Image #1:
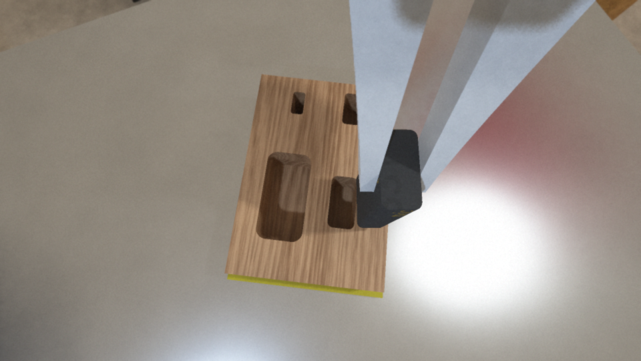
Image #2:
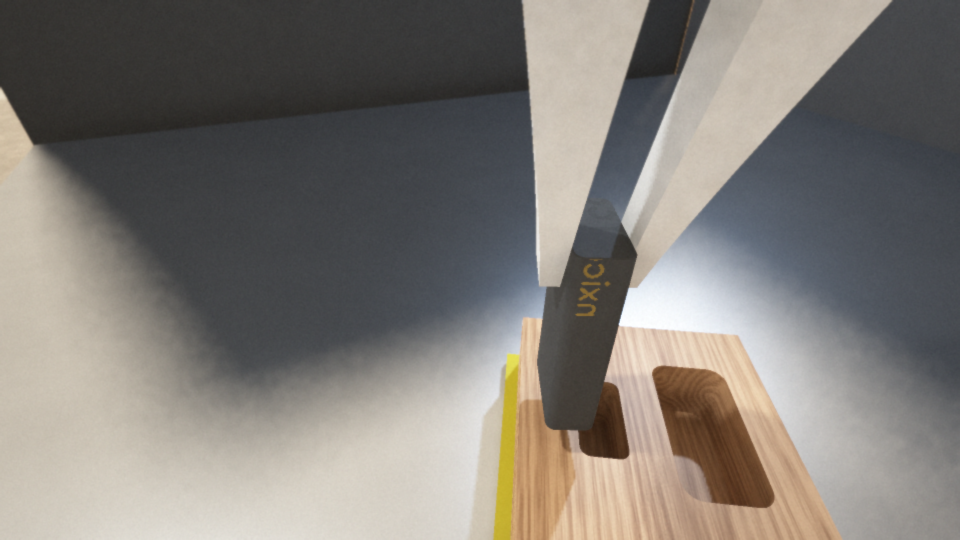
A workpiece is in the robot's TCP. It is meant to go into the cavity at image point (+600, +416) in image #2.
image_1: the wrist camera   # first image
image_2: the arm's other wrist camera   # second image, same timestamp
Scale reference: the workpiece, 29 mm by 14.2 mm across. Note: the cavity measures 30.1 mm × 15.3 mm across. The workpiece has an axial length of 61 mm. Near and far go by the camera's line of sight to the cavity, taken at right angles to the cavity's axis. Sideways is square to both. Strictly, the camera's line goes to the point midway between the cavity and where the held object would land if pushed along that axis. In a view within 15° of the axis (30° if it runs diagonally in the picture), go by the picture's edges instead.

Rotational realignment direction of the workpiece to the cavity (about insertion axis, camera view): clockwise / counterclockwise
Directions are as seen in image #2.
clockwise
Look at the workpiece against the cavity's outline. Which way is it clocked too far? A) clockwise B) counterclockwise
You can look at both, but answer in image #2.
B
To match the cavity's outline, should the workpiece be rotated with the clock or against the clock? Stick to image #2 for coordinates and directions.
with
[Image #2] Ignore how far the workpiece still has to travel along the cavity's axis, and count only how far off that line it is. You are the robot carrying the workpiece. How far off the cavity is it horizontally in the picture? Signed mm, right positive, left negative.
-13.1 mm
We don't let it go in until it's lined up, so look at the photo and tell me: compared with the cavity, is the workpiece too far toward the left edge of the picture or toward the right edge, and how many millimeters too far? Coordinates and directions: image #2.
Toward the left edge, 13.1 mm
